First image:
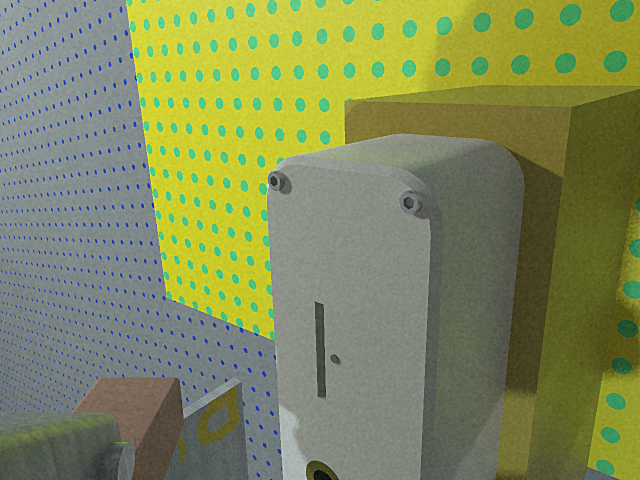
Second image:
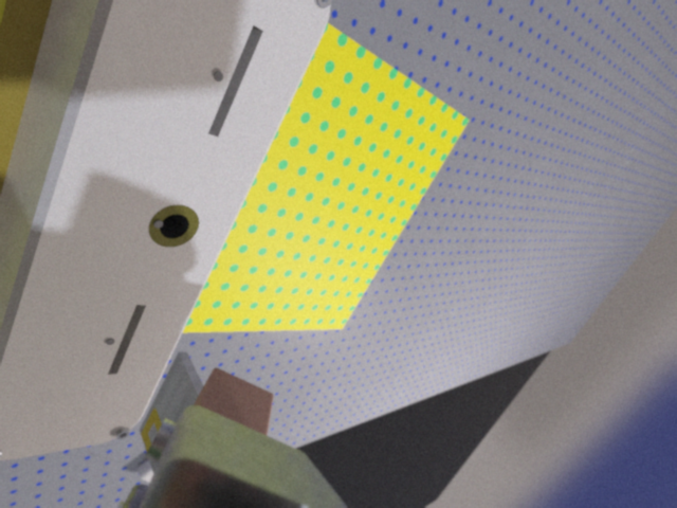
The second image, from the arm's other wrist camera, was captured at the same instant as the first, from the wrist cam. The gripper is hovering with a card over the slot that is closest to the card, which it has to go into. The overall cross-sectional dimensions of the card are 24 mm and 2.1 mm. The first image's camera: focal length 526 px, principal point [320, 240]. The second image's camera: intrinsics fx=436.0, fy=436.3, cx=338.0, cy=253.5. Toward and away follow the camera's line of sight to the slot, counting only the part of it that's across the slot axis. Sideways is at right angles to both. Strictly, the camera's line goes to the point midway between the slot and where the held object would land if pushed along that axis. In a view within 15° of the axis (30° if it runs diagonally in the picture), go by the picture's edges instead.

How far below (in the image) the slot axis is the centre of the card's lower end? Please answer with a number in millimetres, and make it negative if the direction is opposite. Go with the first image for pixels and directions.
4.3

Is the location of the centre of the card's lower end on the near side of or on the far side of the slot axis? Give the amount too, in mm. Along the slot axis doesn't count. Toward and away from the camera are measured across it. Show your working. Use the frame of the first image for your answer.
The first image: leading end at [242, 431], slot at [320, 352]
The second image: leading end at [162, 391], slot at [126, 340]
Let g be the gap along the axis, d the offset away from the first image's camera, and s the offset downward in the first image
s ≈ 4.3 mm
In the first image it looks 20.9 mm out along the axis: 0.75 g + 0.66 d - 0.02 s = 20.9
In the second image it looks 3.3 mm across the axis (right is positive): 0.97 d - 0.24 s = 3.3
Solving: g = 24.1 mm, d = 4.5 mm
Answer: far side, 4.5 mm

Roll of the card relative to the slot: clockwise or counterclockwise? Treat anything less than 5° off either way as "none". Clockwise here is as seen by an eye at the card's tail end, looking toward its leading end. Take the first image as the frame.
none
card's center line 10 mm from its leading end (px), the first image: [201, 461]
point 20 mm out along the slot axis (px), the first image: [255, 395]
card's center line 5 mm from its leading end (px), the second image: [168, 407]
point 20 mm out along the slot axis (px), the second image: [147, 397]
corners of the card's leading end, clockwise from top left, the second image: [178, 351], [186, 351], [147, 427], [138, 429]
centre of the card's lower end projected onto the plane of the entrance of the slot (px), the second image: [134, 323]
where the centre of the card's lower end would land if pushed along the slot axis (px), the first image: [320, 376]

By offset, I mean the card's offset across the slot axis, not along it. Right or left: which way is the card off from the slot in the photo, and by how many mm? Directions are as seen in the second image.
Right, 3.4 mm

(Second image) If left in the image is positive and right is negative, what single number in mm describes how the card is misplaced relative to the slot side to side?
-3.4 mm
